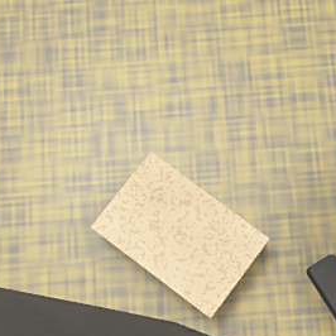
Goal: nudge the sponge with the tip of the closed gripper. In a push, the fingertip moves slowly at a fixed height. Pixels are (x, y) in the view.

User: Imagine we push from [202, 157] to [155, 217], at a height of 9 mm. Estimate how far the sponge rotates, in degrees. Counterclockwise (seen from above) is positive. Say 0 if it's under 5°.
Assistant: 33
